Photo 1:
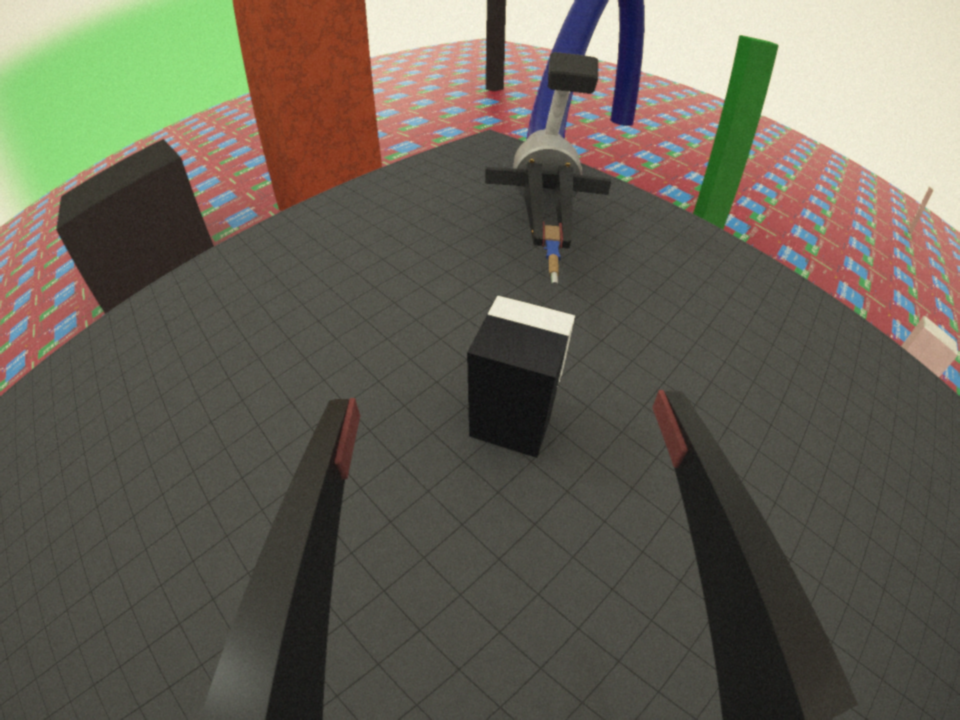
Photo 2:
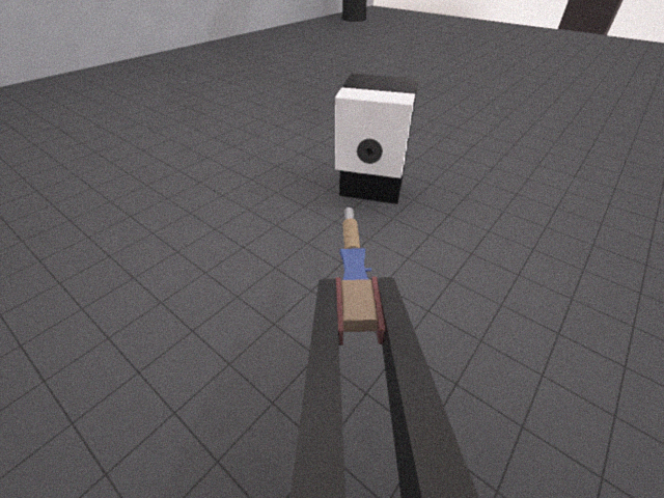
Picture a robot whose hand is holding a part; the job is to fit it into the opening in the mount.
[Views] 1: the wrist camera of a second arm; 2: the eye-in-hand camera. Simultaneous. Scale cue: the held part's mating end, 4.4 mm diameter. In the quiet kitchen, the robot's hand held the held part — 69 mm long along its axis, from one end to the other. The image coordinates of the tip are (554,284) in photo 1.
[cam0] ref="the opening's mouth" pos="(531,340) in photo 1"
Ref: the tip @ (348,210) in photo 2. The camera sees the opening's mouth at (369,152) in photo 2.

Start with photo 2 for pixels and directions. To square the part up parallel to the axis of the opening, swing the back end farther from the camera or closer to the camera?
farther
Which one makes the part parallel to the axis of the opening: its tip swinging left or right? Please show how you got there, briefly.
Tip at (348,210)
50 mm back along its center line: (356,285)
If it were straight, that would be at (321,284)
The difference has a component of 32.3 px right
At about 2.58 px/mm, that's 32.3 / 2.58 = 12.5 mm
Its back end leans asin(12.5 / 50) = 14° that way, so its tip points left
Final answer: right
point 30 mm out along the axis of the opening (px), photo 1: (544,308)
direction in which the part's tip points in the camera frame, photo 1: [-0.09, 0.76, -0.64]
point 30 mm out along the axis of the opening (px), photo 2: (360,177)
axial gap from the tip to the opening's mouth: 59.4 mm
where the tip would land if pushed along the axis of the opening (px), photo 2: (368,155)
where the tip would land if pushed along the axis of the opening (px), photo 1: (531,343)
